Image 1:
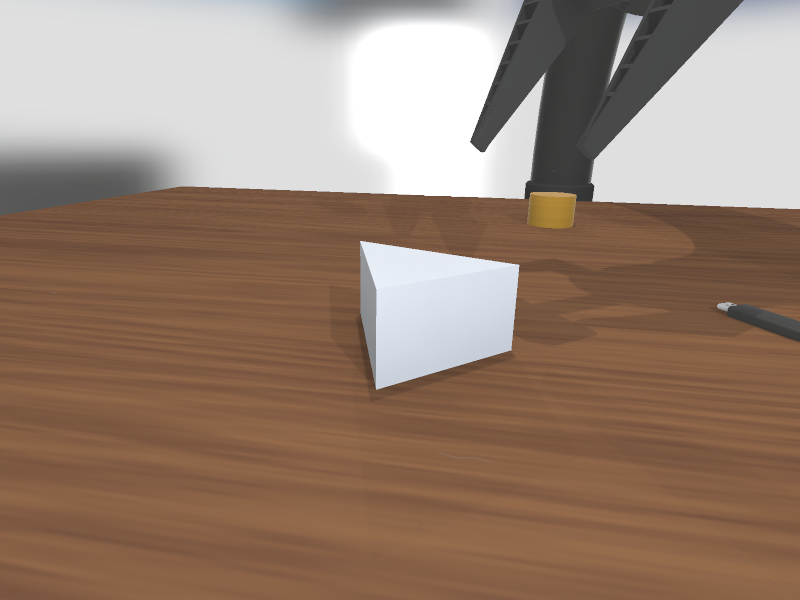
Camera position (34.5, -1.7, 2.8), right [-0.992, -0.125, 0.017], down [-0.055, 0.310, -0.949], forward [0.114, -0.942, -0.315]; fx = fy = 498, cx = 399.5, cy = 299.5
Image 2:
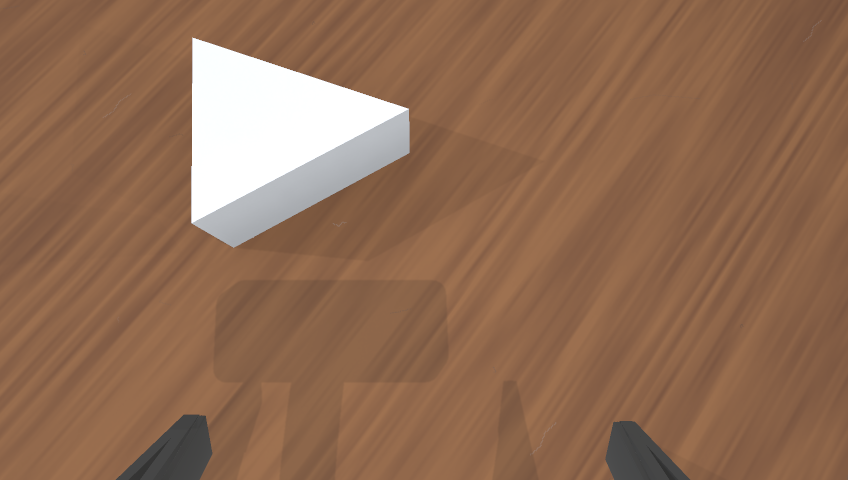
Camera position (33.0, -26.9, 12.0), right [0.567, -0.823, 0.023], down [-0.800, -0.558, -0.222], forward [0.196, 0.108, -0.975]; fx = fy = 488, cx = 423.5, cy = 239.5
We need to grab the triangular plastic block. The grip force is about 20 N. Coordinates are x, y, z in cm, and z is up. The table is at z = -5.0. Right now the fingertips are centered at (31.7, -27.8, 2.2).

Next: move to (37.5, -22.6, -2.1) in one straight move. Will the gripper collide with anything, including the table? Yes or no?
Yes

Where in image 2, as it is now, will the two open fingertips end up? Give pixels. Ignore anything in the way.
(259, 144) and (503, 150)

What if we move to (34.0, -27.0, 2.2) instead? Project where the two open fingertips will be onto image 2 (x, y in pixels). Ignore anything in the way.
(255, 304) and (631, 312)
